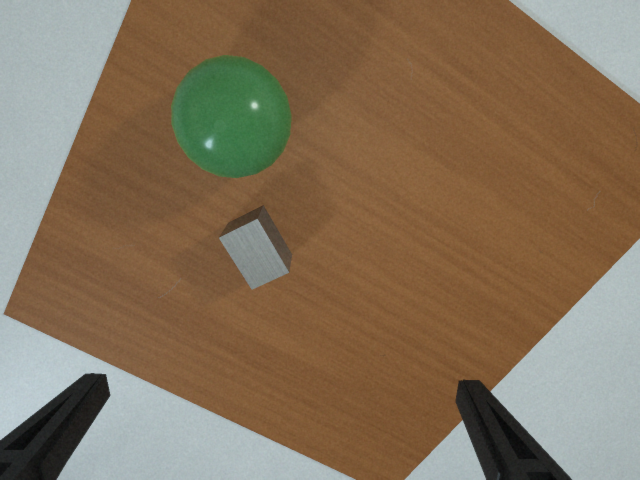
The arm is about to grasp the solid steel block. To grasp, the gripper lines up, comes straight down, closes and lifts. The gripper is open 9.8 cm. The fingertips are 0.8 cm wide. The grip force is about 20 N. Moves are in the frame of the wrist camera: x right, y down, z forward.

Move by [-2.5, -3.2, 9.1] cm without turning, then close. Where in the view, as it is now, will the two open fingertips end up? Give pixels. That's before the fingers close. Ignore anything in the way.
[149, 256] and [348, 260]

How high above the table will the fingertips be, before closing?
0.8 cm

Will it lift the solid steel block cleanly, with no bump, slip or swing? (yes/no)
yes

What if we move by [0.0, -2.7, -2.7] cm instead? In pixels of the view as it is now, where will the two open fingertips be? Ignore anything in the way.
[50, 300] and [495, 308]

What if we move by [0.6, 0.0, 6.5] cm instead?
[197, 333] and [423, 337]
